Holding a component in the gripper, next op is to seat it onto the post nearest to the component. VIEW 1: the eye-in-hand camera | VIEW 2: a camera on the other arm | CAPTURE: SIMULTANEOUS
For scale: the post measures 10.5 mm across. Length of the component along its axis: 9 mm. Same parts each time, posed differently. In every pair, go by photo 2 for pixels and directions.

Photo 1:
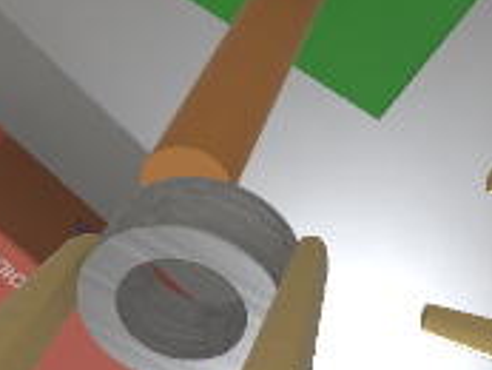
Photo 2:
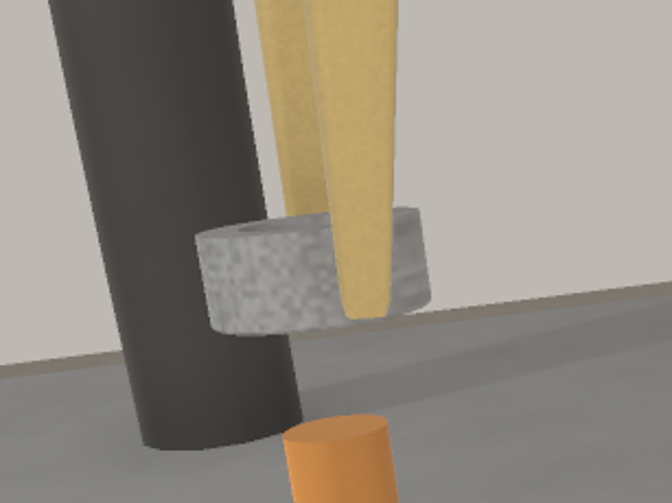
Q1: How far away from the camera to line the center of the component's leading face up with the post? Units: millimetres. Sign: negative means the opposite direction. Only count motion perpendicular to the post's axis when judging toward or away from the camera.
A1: 6.0
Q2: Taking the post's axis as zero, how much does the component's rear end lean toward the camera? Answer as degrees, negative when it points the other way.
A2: -0.6

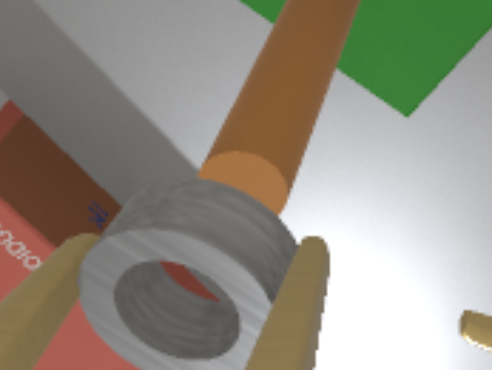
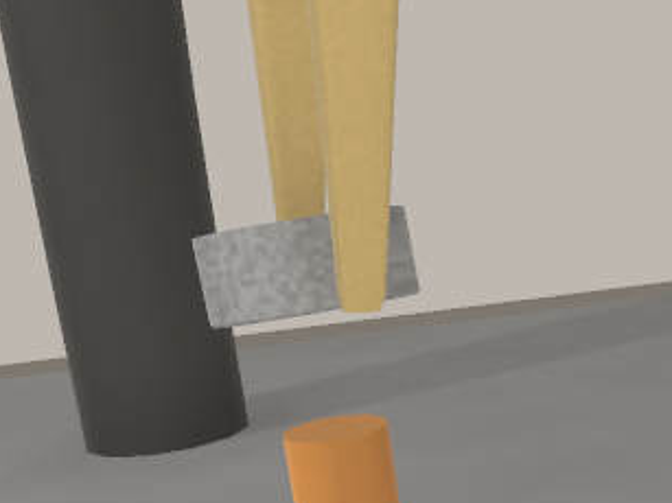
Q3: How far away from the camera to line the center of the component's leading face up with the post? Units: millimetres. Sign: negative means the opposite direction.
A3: -0.1
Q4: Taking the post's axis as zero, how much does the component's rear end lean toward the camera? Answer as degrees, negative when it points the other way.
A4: -7.0

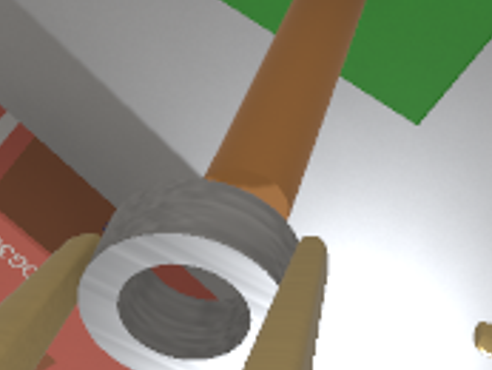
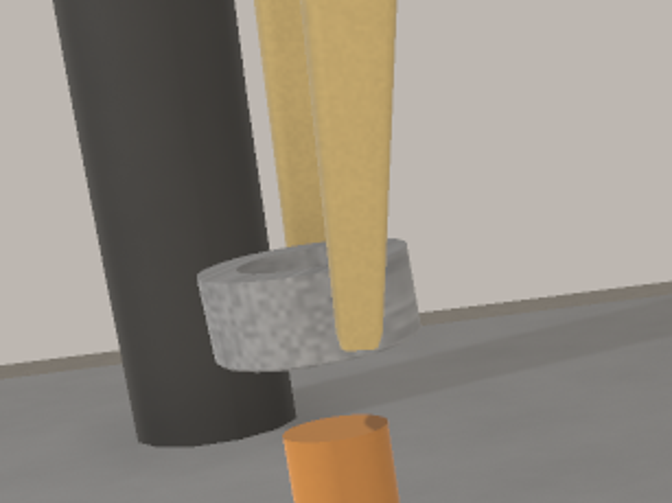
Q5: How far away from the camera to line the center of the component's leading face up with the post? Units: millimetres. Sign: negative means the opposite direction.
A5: -1.7
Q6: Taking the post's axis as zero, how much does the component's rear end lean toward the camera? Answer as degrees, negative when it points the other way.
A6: 2.1
